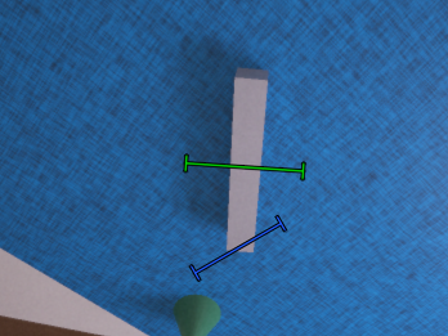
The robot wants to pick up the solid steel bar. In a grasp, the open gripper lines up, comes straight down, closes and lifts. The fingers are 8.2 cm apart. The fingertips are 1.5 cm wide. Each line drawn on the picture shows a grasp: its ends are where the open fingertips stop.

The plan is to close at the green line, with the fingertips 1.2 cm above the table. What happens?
It's held firmly, and lifts cleanly.
